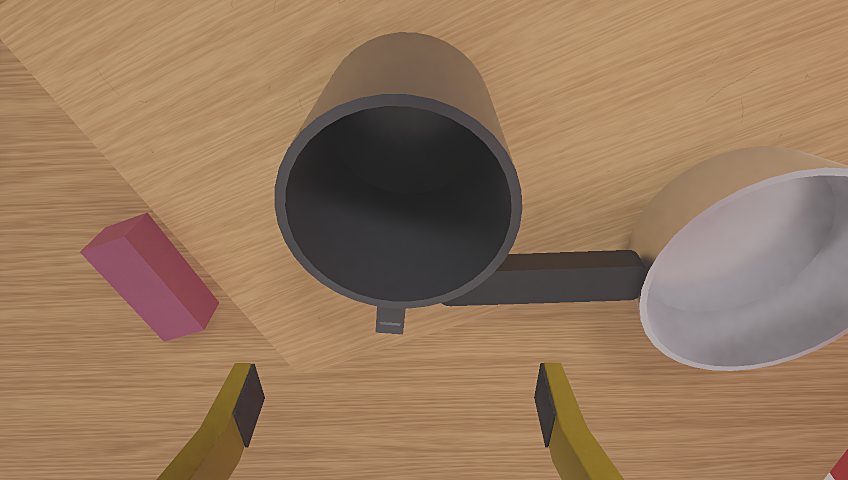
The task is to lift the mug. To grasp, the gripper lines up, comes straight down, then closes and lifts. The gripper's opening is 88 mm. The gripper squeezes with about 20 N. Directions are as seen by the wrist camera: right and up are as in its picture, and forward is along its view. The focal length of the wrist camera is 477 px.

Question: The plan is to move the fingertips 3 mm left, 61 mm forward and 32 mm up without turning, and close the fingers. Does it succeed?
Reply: Yes.

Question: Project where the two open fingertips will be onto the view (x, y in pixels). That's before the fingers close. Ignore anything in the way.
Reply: (300, 269) and (497, 268)
